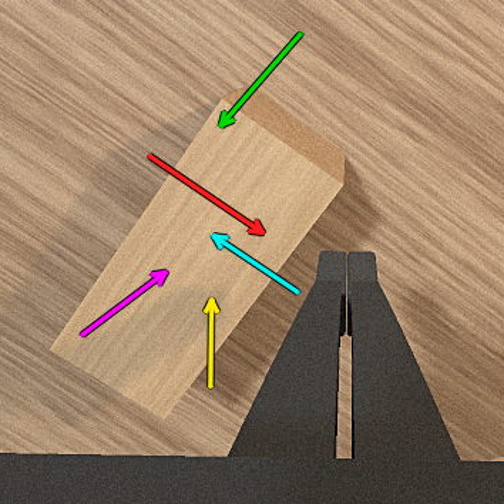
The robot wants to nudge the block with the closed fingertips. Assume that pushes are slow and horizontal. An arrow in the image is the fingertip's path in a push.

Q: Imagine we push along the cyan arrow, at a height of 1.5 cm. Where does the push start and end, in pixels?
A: From [297, 292] to [214, 236]

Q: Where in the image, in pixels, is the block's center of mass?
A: [208, 243]

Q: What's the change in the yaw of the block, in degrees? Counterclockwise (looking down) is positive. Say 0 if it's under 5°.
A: 0
